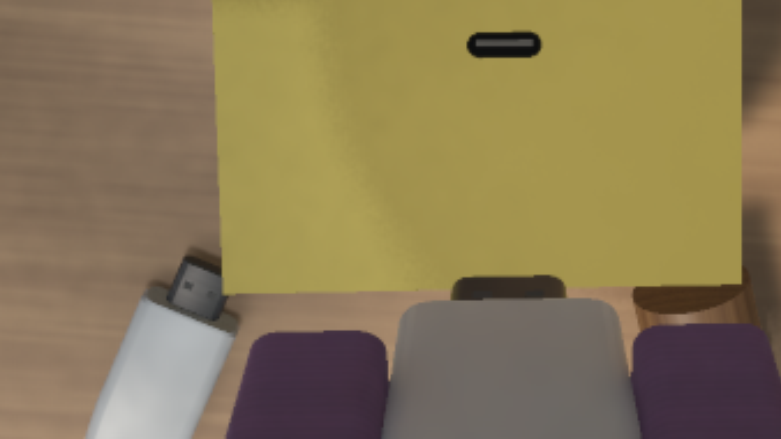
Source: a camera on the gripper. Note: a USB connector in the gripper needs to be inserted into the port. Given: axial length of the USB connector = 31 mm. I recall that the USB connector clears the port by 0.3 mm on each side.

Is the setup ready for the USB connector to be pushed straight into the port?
Yes. It's lined up and straight, so slide it straight in.
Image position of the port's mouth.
[504, 44]
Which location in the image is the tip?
[508, 291]
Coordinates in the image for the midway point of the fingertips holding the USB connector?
[510, 398]
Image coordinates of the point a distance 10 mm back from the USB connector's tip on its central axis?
[509, 357]
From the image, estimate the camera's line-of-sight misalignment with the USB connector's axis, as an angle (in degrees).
24.1
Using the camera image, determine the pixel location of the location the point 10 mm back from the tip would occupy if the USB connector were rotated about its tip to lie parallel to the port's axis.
[509, 357]
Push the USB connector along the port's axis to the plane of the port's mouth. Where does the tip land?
[504, 46]
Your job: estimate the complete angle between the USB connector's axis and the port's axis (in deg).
0.1
